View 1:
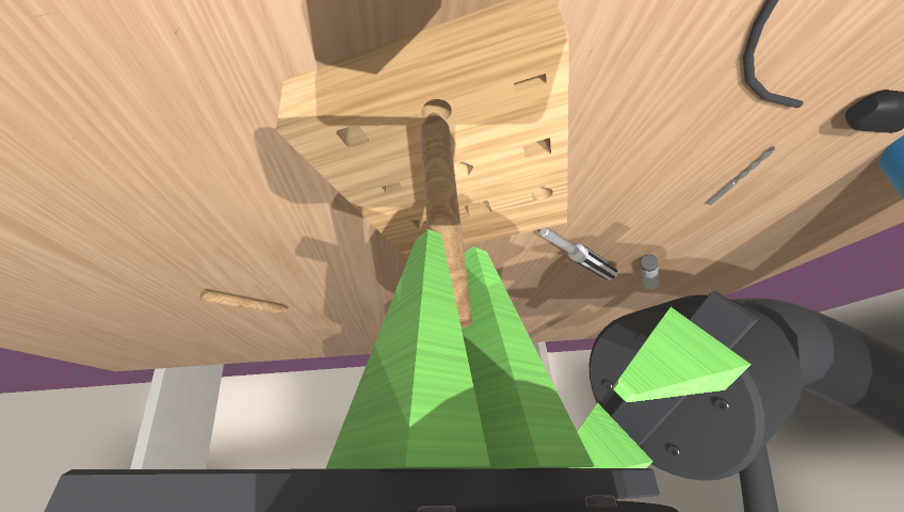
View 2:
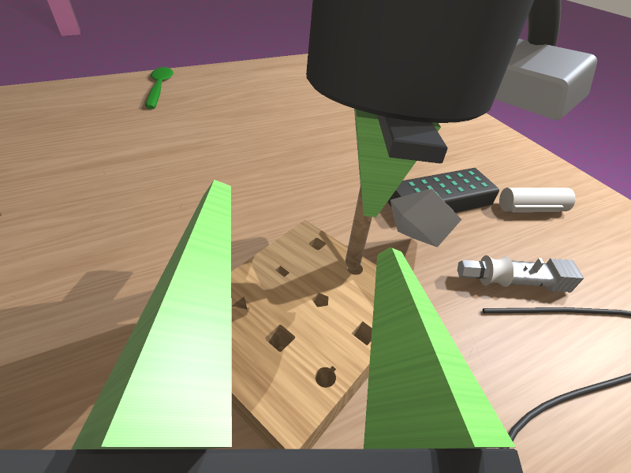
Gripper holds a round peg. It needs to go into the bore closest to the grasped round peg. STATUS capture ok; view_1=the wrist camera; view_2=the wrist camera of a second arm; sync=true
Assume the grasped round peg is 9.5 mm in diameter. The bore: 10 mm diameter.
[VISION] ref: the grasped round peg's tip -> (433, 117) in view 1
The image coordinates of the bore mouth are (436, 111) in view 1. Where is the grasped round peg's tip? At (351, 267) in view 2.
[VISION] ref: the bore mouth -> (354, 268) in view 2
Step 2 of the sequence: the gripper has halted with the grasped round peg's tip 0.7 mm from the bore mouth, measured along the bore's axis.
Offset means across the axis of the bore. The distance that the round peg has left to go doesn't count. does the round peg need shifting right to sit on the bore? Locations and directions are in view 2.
yes
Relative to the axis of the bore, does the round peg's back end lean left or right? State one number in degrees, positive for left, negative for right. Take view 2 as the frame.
-1
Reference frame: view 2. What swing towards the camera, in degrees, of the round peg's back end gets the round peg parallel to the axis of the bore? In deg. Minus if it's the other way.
2
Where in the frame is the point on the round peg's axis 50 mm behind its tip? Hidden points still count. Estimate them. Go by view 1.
(446, 248)
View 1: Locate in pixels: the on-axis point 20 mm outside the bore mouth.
(441, 159)
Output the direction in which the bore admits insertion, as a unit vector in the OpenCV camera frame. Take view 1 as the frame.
[-0.09, -0.90, 0.42]
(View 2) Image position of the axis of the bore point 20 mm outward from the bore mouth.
(359, 246)
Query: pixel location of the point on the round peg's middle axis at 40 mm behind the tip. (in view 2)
(362, 218)
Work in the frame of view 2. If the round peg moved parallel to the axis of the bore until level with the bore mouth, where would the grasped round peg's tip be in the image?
(351, 268)
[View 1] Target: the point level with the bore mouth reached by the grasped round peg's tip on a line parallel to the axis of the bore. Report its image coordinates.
(433, 115)
